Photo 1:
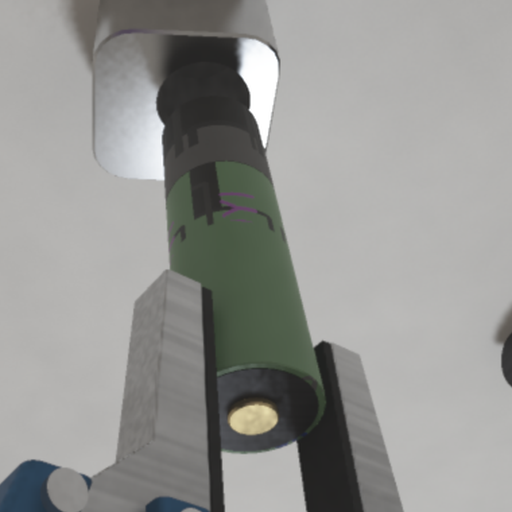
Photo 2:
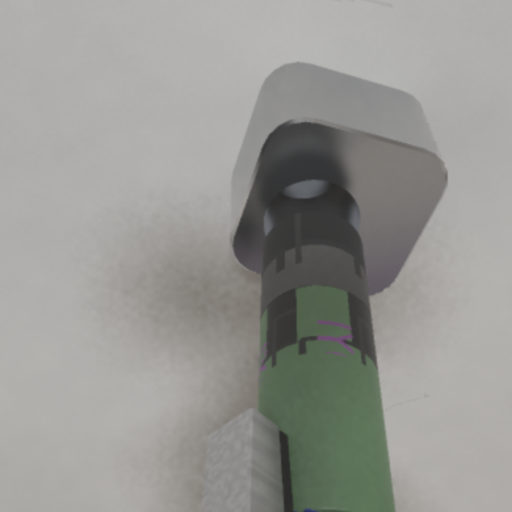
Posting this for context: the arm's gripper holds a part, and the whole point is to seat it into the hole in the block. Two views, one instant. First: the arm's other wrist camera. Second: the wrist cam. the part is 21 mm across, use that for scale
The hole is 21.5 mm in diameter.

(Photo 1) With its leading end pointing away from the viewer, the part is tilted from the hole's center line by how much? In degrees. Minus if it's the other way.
2

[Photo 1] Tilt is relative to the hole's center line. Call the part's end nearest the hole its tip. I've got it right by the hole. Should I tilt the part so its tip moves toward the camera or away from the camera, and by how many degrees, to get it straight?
Tip toward the camera, 2°

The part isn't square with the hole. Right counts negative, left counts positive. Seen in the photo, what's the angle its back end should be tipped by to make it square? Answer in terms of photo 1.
2°

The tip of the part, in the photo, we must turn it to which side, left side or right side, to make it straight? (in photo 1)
right

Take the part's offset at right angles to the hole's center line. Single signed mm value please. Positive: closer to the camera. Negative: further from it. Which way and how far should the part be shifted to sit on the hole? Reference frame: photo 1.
1

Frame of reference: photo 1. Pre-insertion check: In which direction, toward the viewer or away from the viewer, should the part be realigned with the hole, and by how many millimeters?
Toward the viewer, 1 mm
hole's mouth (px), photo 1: (203, 103)
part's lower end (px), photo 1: (210, 137)
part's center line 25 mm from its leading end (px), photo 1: (222, 211)
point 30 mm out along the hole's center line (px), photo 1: (211, 189)
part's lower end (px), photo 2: (312, 251)
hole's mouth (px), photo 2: (311, 222)
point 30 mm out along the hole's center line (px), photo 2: (322, 309)
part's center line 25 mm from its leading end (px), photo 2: (315, 333)
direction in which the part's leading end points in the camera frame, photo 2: [0.06, -0.69, 0.72]
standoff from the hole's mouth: 12 mm
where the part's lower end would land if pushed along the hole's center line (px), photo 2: (308, 219)
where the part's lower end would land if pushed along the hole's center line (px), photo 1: (207, 105)

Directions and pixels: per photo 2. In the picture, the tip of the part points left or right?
right

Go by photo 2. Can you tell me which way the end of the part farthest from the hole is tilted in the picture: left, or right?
Left

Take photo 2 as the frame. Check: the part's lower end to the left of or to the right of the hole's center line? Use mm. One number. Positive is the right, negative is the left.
-1

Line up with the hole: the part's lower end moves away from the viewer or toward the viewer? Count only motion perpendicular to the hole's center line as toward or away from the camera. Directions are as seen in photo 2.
away

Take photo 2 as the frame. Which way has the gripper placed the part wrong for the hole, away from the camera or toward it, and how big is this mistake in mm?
Toward the camera, 1 mm.
